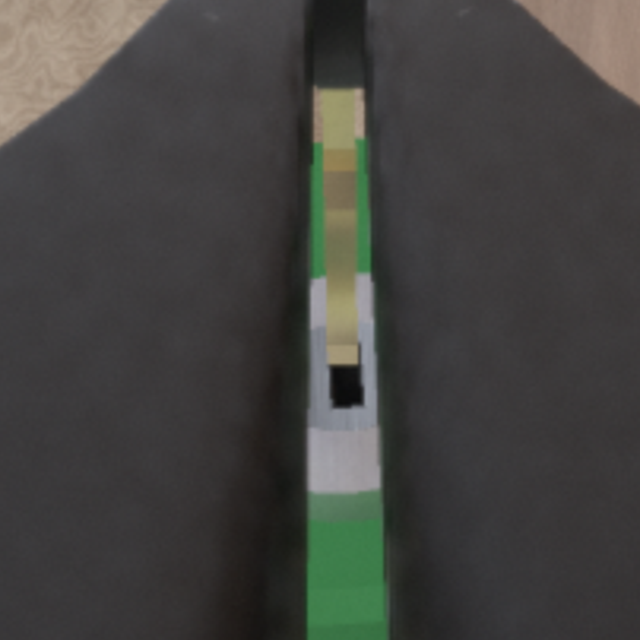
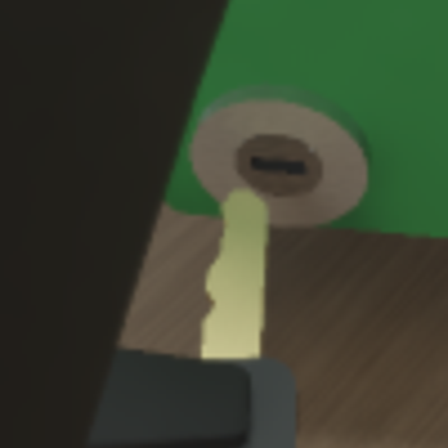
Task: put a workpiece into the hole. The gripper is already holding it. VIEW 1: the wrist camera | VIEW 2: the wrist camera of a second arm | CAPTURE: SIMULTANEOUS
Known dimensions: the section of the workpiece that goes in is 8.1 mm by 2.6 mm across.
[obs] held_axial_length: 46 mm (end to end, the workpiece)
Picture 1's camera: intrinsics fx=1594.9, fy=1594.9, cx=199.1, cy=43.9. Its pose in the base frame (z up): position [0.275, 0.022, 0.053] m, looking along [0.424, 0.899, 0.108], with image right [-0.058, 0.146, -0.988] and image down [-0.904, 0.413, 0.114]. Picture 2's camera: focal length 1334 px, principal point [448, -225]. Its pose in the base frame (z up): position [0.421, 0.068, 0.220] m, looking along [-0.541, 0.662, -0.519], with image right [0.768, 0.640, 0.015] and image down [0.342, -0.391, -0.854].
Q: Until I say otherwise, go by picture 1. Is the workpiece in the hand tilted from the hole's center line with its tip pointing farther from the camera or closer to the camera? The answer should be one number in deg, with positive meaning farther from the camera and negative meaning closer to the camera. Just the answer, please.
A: -9.0
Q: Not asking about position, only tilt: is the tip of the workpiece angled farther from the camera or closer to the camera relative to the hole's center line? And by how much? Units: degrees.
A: closer, 9.0°
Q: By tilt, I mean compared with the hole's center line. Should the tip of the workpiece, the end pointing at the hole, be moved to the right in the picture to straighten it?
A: Yes
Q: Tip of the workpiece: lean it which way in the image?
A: Right
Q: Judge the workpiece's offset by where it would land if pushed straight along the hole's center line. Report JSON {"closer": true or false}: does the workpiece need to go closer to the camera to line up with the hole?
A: {"closer": false}
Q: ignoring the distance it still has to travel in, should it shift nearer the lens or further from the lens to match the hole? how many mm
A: further from the lens, 4.5 mm
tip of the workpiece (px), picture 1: [342, 356]
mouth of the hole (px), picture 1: [345, 374]
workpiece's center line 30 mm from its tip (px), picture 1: [337, 31]
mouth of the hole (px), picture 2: [278, 165]
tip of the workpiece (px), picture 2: [241, 195]
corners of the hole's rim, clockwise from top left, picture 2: [251, 156], [305, 161], [306, 174], [252, 170]
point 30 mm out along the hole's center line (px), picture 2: [233, 332]
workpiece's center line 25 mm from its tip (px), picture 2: [231, 349]
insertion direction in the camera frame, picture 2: [0.10, -0.52, 0.85]
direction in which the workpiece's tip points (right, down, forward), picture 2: [-0.06, -0.60, 0.80]
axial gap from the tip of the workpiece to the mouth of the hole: 6.2 mm
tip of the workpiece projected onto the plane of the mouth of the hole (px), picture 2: [250, 164]
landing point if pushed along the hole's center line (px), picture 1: [350, 409]
